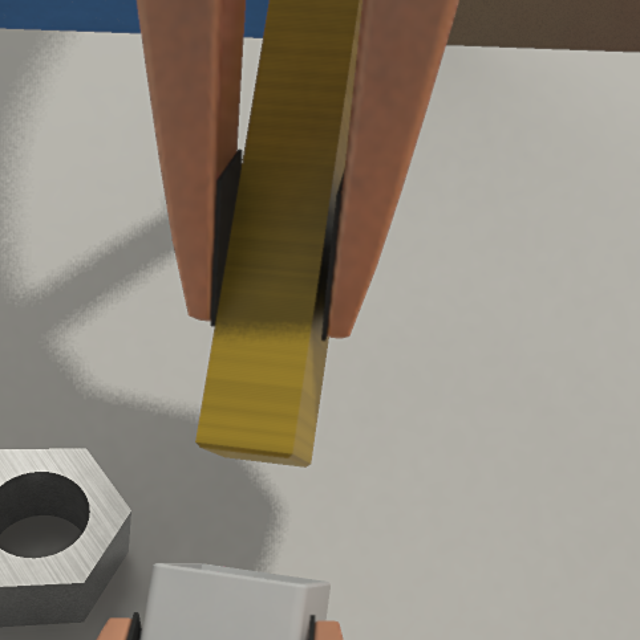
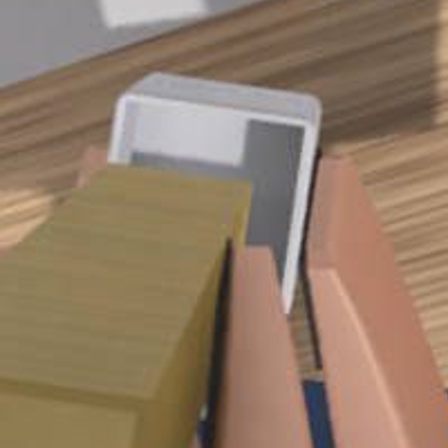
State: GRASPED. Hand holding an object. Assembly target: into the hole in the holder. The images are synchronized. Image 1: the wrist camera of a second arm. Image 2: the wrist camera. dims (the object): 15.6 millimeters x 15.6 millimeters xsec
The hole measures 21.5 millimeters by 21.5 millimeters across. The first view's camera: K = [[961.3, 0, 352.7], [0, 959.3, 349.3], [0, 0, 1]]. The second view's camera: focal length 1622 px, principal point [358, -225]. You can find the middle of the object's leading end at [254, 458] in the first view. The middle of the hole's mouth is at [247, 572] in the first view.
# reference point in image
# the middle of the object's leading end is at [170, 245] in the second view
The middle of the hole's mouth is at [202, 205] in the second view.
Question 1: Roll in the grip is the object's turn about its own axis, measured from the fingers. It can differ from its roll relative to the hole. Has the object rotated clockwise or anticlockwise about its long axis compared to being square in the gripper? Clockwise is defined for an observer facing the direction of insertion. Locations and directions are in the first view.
Clockwise

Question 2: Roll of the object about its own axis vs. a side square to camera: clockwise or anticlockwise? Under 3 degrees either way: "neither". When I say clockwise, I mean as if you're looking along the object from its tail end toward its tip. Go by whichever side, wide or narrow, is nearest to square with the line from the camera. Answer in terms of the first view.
Clockwise

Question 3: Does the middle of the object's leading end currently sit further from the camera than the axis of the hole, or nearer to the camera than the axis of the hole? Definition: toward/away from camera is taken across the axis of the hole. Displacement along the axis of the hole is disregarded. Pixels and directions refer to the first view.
Nearer

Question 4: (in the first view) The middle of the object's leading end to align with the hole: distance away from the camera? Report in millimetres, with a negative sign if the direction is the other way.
1

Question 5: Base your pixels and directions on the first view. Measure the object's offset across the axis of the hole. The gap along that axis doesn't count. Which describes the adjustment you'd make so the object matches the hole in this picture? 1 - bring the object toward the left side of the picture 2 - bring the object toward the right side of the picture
2

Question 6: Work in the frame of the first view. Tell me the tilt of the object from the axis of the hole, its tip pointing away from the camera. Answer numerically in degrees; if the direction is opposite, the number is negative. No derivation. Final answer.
0

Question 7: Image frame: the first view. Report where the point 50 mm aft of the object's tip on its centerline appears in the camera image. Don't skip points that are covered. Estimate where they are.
[299, 169]

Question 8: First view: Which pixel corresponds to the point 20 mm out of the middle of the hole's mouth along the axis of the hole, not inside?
[266, 448]

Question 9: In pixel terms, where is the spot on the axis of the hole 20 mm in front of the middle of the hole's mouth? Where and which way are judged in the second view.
[182, 237]

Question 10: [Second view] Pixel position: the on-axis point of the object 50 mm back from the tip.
[88, 373]

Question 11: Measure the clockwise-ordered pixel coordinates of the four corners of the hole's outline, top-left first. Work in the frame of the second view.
[126, 100], [305, 126], [279, 311], [98, 284]

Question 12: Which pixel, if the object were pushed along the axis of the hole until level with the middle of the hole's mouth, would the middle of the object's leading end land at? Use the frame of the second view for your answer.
[189, 215]

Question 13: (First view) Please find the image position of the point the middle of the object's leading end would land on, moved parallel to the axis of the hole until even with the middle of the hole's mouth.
[237, 571]
